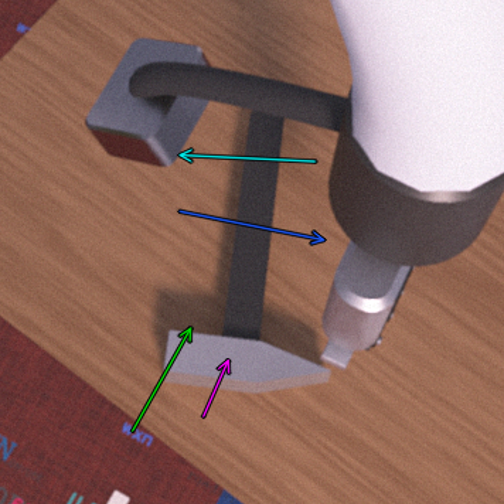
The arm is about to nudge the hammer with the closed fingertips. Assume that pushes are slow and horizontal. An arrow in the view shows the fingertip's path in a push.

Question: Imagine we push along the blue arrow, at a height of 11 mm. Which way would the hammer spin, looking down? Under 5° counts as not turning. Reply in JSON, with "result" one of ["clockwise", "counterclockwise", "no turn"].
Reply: {"result": "clockwise"}
